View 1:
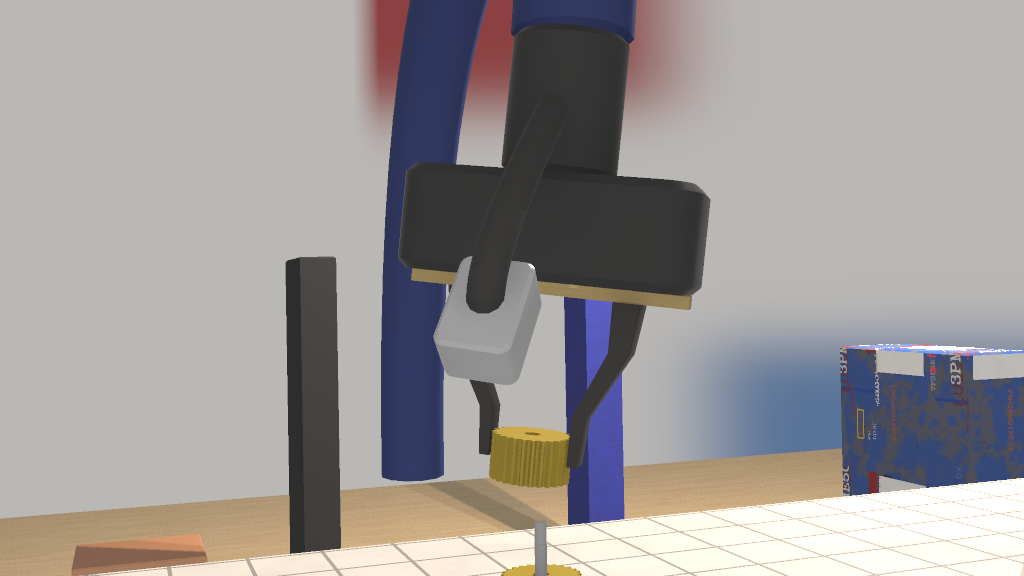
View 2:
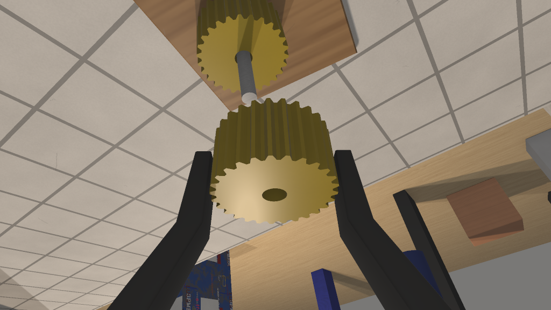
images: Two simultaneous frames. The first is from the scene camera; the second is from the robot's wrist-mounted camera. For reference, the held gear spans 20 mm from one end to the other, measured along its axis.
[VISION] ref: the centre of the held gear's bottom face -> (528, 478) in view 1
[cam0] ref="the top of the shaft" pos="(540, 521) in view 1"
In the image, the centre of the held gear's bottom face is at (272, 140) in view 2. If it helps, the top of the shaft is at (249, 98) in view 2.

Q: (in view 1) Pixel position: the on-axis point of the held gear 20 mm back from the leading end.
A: (532, 433)

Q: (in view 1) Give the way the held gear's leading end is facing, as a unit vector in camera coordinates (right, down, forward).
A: [-0.08, 1.00, 0.04]

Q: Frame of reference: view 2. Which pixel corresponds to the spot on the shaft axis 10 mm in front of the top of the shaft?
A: (252, 119)

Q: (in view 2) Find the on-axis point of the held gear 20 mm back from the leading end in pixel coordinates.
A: (274, 194)

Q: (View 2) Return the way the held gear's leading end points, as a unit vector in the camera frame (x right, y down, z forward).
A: [-0.04, -0.78, 0.62]

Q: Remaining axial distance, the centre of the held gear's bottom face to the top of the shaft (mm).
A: 18.6 mm

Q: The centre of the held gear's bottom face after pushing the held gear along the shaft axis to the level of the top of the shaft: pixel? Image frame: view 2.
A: (264, 100)

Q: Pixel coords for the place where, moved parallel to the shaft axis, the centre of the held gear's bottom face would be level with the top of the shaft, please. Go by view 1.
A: (529, 520)

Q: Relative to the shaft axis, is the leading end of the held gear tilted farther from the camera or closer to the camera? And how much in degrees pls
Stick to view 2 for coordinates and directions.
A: Farther, 1 deg

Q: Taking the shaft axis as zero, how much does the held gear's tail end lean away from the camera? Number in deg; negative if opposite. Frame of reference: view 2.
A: -1

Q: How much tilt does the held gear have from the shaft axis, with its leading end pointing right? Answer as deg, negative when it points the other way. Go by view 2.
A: 6

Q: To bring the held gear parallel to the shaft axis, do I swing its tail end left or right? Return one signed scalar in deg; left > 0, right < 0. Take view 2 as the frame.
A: -6

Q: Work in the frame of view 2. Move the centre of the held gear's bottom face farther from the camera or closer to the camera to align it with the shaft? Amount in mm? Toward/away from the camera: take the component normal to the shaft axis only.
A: Closer, 2.2 mm

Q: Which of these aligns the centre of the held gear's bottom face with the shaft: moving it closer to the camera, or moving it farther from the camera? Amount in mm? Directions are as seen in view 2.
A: Closer, 2.2 mm

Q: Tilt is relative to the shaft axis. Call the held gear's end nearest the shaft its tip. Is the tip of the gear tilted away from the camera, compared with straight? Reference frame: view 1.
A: Yes
